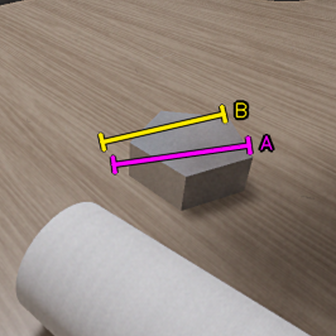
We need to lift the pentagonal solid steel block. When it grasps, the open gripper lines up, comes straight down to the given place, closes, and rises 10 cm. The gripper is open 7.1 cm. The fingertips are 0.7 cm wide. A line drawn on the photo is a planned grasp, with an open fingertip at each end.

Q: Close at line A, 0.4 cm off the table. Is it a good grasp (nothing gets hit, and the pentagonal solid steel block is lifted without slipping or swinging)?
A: Yes
